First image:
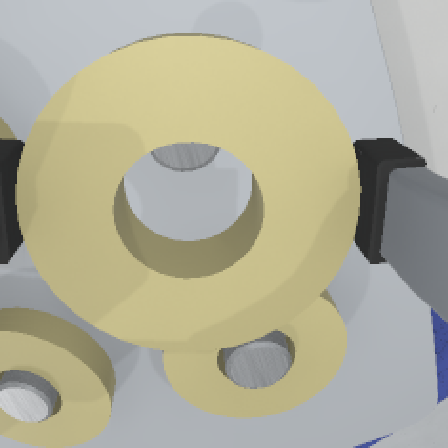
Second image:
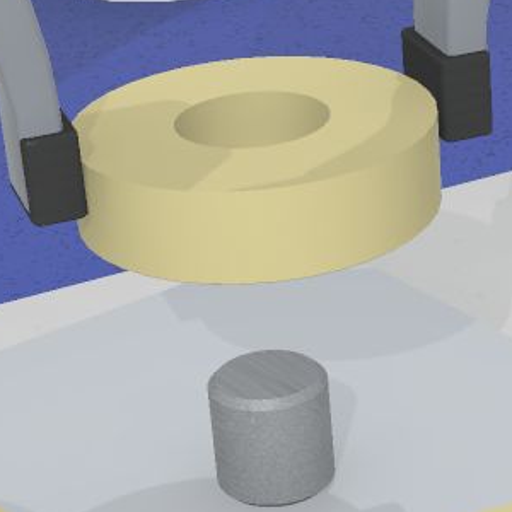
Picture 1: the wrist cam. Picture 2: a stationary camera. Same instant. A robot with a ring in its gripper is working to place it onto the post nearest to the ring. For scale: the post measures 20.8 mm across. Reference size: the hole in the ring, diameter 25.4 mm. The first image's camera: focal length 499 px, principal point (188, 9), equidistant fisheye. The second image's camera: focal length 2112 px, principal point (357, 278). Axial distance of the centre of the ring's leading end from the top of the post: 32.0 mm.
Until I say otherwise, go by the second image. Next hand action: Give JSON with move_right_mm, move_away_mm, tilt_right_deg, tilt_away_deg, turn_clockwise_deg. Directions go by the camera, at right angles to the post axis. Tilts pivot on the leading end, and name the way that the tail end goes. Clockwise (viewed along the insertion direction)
{"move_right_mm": -1.5, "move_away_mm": 1.5, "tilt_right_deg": 0, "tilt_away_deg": 0, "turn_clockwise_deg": 0}

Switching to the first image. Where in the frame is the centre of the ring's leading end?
(188, 183)

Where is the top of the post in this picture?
(183, 135)

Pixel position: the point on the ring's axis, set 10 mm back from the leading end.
(188, 202)

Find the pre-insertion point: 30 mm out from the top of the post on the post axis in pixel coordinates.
(183, 171)

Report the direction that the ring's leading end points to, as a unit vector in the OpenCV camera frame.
[-0.01, 0.01, 1.00]

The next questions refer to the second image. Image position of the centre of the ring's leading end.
(260, 206)

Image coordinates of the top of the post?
(266, 374)

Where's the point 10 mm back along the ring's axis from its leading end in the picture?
(255, 150)

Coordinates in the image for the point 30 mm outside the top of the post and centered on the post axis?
(251, 215)

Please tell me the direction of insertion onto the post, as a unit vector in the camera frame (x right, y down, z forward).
[0.06, 0.90, 0.43]

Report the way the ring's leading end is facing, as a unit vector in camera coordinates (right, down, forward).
[0.06, 0.90, 0.43]

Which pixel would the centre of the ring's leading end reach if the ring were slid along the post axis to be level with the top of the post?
(275, 377)

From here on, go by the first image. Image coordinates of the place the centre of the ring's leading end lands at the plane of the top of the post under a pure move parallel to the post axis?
(187, 142)
